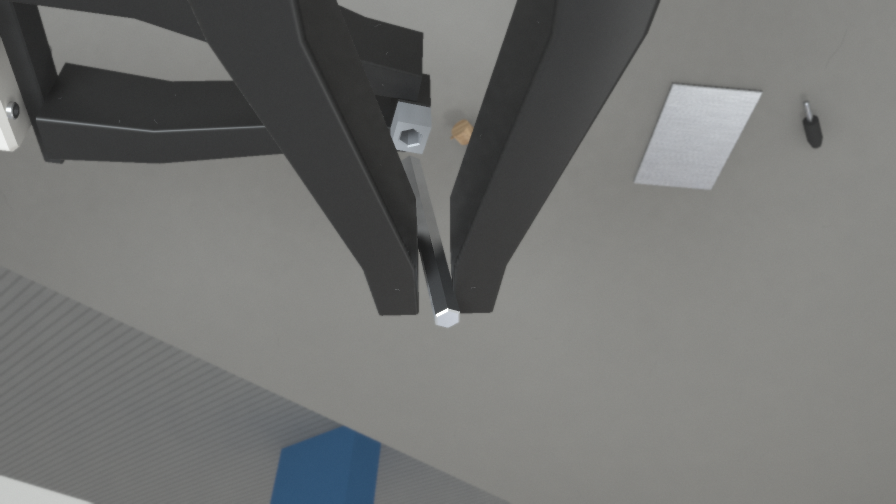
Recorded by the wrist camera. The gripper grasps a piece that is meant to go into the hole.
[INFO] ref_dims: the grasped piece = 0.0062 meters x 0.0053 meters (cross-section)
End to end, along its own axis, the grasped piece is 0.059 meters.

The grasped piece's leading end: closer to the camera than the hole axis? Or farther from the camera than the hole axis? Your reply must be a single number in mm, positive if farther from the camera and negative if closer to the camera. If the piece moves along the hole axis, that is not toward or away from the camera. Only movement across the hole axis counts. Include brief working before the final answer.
Leading end at [410, 163], hole at [410, 138]
Gap along the axis ≈ 10.3 mm
Pushed straight in, it lands at [410, 138]
Its miss has a component of 0.0 px closer to the camera
Scale that way ≈ 2.59 px/mm
Offset = 0.0 / 2.59 = 0.0 mm
Answer: 0.0
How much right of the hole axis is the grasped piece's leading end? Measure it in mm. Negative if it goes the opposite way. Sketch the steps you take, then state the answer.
Leading end at [410, 163], hole at [410, 138]
Gap along the axis ≈ 10.3 mm
Pushed straight in, it lands at [410, 138]
Its miss has a component of 0.3 px left
Scale that way ≈ 3.5 px/mm
Offset = 0.3 / 3.5 = 0.1 mm
Answer: -0.1
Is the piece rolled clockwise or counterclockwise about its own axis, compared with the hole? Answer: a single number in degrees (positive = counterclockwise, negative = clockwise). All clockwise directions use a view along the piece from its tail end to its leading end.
14
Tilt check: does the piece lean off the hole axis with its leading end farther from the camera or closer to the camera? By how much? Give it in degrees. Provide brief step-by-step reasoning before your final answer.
If it were straight, the piece would be seen about 45° from end-on
It's seen about 35° from end-on
Its tail end leans 45 - 35 = 10° closer to the camera, so its leading end points farther from the camera
Answer: 10° farther
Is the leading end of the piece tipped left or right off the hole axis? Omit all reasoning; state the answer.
left
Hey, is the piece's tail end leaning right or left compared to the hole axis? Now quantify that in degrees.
8° right
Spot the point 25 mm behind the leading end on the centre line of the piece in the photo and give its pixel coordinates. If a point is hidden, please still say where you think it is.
[423, 220]
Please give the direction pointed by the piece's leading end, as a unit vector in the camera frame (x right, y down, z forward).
[-0.18, -0.66, 0.73]
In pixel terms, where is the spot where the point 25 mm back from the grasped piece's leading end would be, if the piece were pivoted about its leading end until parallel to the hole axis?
[410, 234]
